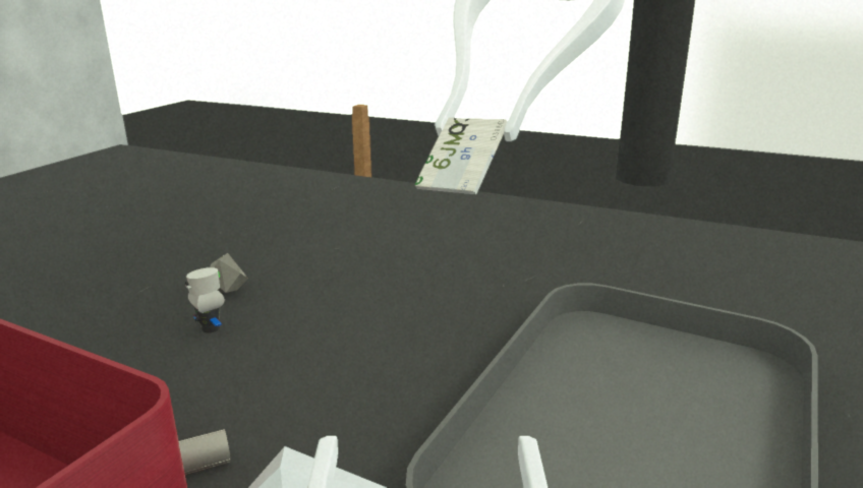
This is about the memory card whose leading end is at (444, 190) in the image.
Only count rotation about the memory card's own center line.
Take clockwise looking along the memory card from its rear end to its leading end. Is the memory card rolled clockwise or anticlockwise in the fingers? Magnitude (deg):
7° clockwise
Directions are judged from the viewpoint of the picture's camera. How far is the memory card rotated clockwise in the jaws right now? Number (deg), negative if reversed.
-7
